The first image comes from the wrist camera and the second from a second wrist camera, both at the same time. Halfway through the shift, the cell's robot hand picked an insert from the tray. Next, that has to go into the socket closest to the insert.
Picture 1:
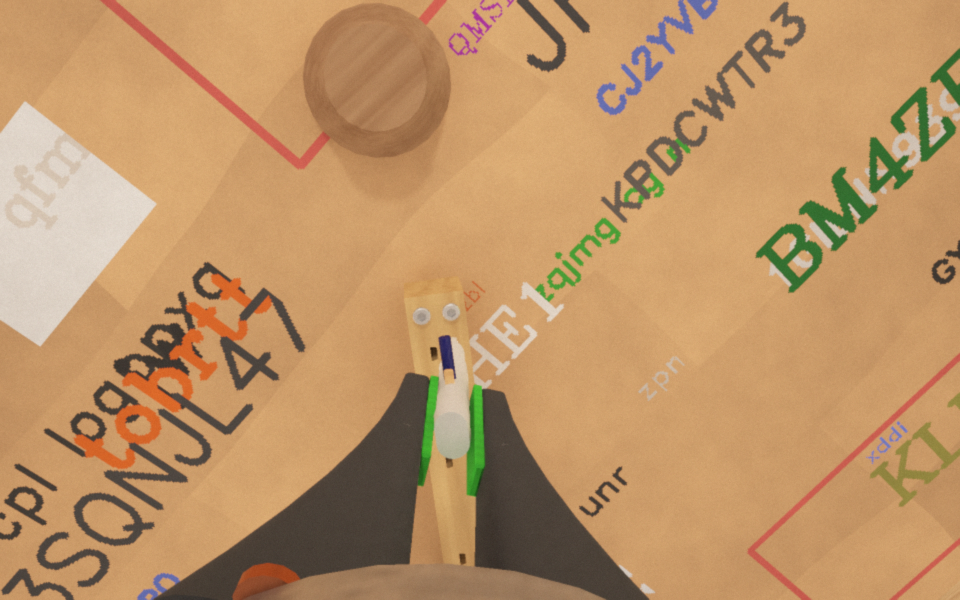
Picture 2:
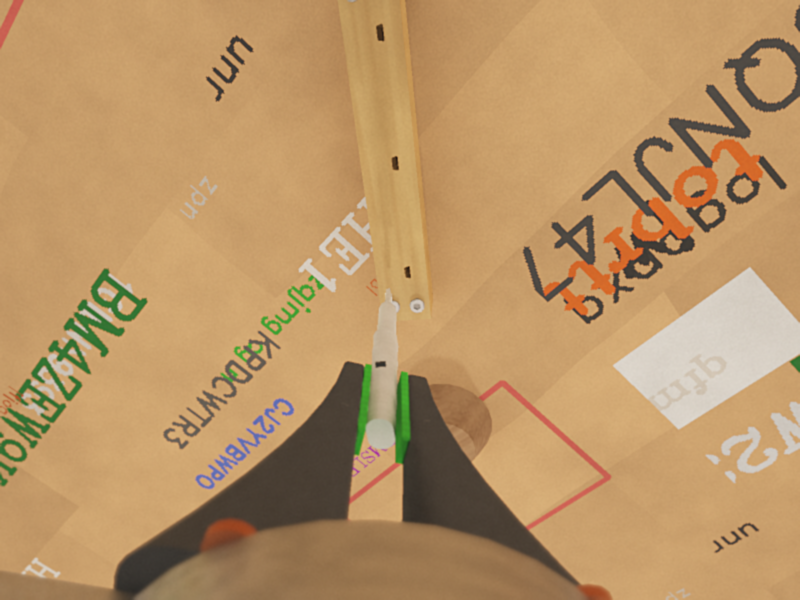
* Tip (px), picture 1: (454, 343)
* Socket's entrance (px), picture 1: (434, 353)
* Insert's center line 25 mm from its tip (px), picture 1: (454, 371)
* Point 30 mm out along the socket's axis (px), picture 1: (440, 398)
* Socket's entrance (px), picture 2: (407, 272)
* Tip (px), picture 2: (388, 293)
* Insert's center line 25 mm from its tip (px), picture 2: (386, 337)
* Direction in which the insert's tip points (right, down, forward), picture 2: [0.01, -0.49, 0.87]
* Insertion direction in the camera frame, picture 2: [0.10, -0.41, 0.91]
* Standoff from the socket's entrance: 6.0 mm
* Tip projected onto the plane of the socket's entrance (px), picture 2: (391, 285)
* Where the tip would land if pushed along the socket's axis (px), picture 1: (453, 336)

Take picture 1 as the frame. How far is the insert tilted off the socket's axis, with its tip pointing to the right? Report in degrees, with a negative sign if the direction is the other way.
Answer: 4

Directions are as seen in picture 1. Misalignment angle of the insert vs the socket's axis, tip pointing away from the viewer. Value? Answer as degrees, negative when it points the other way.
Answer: 6

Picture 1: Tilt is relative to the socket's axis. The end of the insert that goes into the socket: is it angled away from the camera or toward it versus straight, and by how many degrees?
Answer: Away from the camera, 6°

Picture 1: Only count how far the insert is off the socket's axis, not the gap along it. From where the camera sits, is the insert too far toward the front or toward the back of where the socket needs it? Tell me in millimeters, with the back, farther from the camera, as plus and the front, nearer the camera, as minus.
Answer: -4.0 mm

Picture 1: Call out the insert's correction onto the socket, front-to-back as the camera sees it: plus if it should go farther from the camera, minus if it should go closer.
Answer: +4.0 mm

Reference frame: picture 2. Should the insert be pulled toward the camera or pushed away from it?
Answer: pulled
